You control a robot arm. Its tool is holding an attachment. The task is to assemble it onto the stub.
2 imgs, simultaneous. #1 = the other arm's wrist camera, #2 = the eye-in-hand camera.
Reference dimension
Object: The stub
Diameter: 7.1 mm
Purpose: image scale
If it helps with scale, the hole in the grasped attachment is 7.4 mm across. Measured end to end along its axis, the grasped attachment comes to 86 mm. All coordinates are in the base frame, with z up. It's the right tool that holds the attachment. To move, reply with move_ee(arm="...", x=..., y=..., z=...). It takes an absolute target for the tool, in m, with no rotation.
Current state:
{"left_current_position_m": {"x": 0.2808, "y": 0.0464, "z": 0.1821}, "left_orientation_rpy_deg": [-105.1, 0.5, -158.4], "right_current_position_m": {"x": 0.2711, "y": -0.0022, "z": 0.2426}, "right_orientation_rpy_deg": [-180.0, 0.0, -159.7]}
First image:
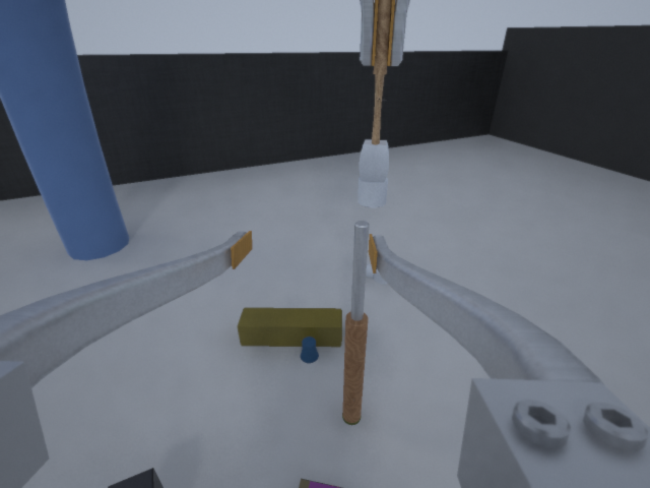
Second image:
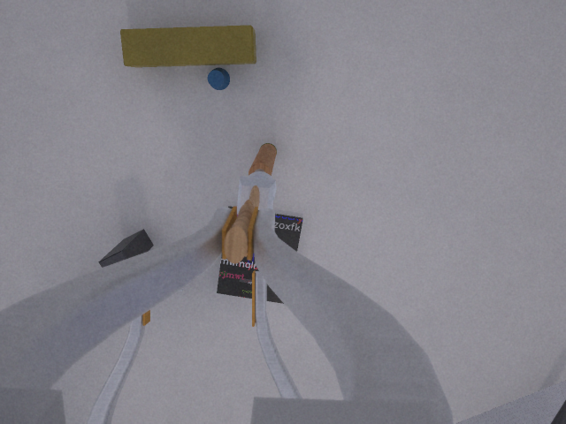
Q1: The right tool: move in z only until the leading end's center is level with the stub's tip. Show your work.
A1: Now at {"x": 0.2711, "y": -0.0022, "z": 0.2426}
Move by {"x": 0.0000, "y": 0.0000, "z": -0.0077}
x: 0.2711 + 0.0000 = 0.2711
y: -0.0022 + 0.0000 = -0.0022
z: 0.2426 - 0.0077 = 0.2349
Answer: move_ee(arm="right", x=0.2711, y=-0.0022, z=0.2349)
